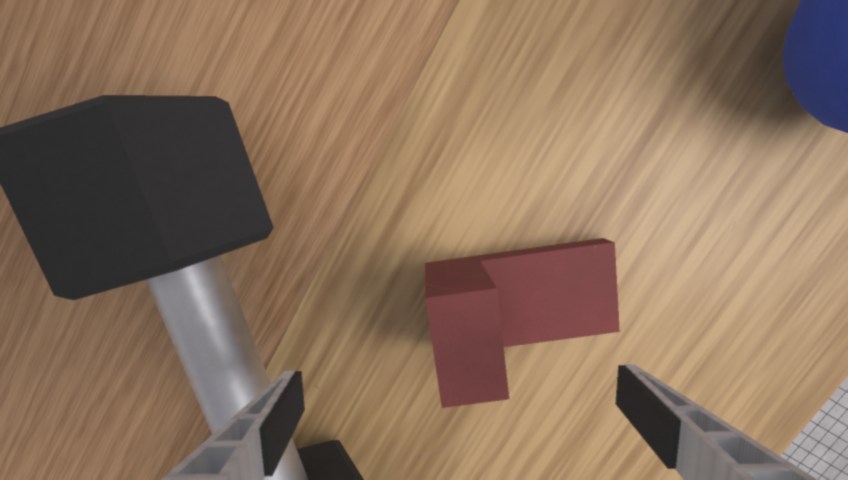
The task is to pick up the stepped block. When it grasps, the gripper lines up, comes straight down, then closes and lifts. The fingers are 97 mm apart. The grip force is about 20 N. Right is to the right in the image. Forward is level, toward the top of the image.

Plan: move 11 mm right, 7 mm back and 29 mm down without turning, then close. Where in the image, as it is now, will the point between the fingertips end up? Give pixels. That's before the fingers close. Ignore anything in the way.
[480, 362]

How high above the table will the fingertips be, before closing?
25 mm

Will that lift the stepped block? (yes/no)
yes
